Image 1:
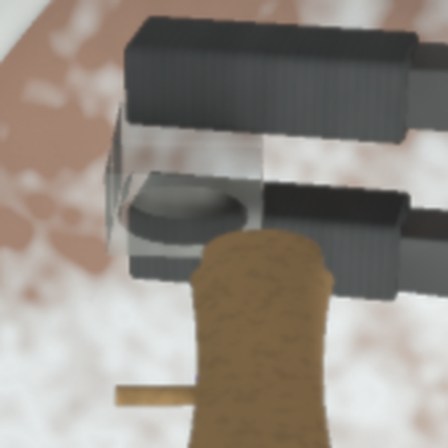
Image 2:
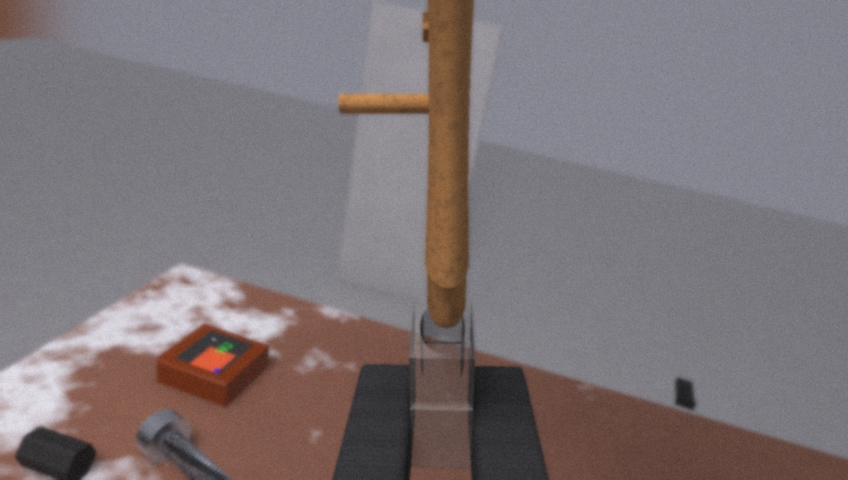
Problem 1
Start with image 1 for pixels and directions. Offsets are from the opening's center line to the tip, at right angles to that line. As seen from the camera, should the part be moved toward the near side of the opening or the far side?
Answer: far
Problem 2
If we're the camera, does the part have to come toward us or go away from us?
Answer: away from us
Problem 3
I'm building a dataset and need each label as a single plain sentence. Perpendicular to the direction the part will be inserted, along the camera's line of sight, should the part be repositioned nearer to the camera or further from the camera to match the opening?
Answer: It should be repositioned further from the camera.
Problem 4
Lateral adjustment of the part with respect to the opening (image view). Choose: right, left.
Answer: Left
